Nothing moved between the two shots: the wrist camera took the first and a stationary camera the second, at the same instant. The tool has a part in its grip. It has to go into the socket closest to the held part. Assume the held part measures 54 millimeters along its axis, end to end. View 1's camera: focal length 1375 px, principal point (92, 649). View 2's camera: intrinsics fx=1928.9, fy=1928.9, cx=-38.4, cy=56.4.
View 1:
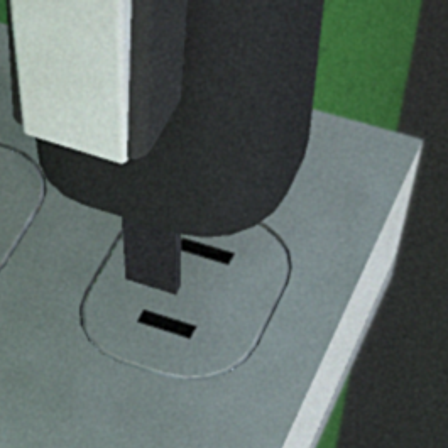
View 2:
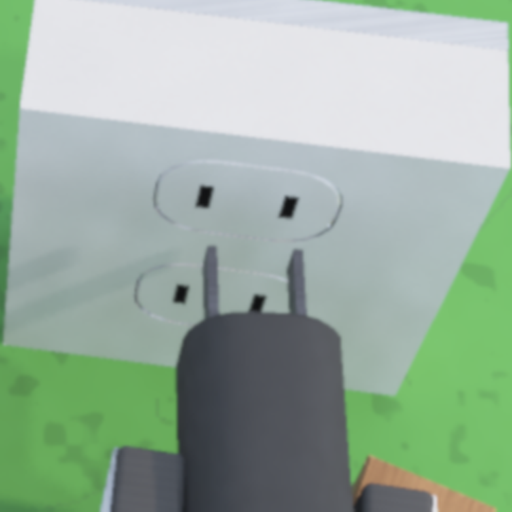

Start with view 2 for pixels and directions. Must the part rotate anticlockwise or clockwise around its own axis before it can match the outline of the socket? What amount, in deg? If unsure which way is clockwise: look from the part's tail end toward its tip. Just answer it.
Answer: 0.0°

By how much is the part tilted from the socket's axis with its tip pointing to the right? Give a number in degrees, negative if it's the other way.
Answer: -5.4

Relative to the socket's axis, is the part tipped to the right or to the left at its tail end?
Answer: right

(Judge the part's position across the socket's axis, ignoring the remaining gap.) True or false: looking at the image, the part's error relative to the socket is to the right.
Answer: True

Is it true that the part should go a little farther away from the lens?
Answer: No
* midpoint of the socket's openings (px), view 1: (186, 287)
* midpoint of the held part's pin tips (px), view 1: (174, 242)
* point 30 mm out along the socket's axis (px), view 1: (196, 82)
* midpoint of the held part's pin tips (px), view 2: (252, 255)
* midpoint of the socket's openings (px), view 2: (246, 202)
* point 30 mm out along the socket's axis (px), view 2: (235, 385)
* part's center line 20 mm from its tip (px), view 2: (257, 380)
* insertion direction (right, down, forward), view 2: [0.14, -0.83, 0.54]
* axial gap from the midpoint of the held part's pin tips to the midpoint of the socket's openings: 8.2 mm
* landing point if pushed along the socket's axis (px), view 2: (254, 207)
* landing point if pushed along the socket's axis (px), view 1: (172, 292)

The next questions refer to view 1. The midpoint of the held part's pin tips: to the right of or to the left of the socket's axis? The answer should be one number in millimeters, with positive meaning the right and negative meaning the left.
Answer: -1.7
